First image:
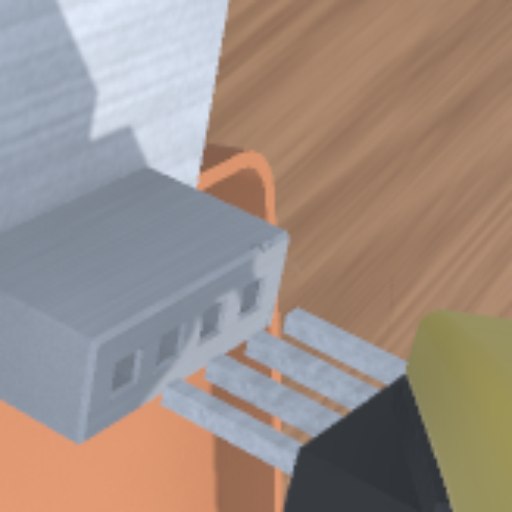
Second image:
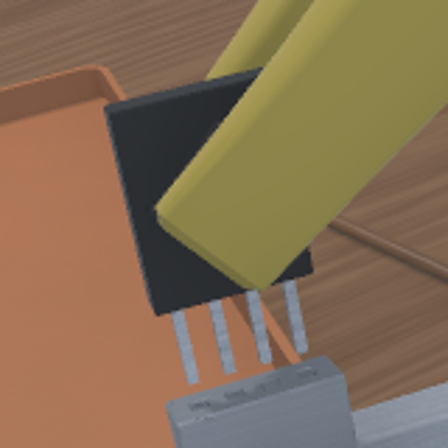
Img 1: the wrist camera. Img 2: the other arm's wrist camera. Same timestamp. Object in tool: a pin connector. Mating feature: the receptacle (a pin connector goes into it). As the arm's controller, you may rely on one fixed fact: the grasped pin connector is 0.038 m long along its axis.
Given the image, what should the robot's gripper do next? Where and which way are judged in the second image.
Turn the pin connector 2 degrees counterclockwise, as seen from its back end. Then push it straight in.
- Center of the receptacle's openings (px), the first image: (192, 334)
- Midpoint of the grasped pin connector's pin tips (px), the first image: (232, 353)
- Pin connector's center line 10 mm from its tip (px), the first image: (354, 416)
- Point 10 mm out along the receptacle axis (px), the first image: (311, 396)
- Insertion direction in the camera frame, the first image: [-0.76, -0.44, 0.48]
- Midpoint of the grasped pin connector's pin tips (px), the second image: (247, 366)
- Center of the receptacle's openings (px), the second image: (253, 388)
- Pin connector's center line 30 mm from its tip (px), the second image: (201, 152)
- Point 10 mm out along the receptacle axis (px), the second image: (239, 320)
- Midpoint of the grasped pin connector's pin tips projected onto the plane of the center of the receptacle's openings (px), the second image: (252, 388)
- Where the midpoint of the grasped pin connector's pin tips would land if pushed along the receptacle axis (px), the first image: (193, 333)
